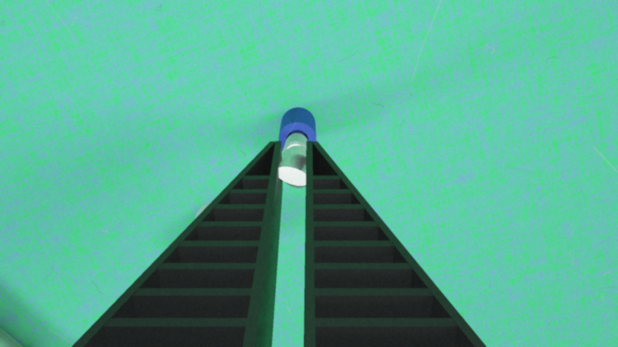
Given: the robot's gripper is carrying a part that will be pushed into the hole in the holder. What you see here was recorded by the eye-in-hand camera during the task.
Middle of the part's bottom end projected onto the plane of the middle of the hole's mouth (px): (297, 138)
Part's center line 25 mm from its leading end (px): (296, 150)
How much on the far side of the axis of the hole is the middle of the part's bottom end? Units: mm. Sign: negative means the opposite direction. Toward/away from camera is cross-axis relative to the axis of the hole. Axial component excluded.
-1.0
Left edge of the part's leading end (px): (288, 143)
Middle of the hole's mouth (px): (297, 140)
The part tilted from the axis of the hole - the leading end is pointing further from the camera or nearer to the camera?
Further
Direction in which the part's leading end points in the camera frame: [-0.01, -0.16, 0.99]
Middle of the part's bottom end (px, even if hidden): (297, 144)
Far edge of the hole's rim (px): (296, 151)
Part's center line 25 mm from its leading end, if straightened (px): (295, 165)
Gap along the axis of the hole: 7.5 mm
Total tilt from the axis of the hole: 13 degrees
